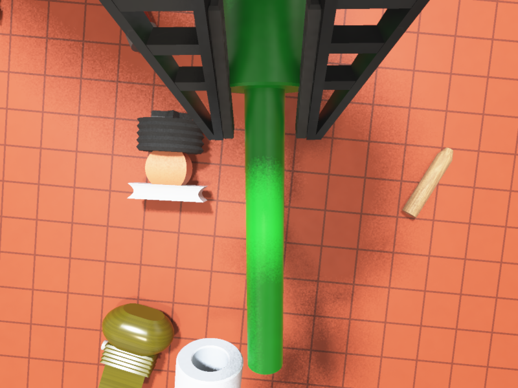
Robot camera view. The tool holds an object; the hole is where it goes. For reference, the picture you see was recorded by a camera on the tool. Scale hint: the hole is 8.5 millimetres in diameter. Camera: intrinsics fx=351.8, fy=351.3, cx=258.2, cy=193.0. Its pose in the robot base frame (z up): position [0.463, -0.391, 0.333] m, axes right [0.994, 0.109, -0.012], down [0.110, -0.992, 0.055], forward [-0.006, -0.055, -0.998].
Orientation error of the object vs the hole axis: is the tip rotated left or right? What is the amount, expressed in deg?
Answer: right, 6.2 degrees
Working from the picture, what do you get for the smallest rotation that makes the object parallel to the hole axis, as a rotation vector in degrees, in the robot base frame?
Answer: [2, 1, -6]
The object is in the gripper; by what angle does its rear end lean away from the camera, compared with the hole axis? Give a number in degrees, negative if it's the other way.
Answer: 2.2
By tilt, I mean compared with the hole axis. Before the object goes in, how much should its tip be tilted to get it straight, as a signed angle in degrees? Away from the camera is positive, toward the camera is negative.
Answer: +2.2°
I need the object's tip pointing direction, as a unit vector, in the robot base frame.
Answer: [0.11, -0.99, -0.13]
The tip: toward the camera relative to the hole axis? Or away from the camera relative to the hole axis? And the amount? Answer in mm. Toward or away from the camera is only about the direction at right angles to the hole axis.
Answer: 0 mm
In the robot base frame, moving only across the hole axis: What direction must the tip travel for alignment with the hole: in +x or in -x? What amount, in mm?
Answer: -x, 13 mm
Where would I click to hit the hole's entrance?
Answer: [210, 357]
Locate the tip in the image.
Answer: [265, 362]
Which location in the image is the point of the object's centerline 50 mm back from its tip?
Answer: [264, 149]
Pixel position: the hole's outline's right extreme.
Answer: [228, 359]
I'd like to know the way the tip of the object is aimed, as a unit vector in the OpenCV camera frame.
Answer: [0.01, 0.98, 0.18]
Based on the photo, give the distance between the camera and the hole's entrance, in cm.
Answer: 9.3 cm
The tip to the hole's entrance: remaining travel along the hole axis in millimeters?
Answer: 1 mm
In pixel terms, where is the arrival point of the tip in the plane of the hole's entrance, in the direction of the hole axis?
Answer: [264, 364]
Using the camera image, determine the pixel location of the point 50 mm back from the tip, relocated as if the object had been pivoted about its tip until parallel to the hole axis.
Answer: [291, 151]
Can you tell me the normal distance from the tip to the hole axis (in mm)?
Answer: 13 mm
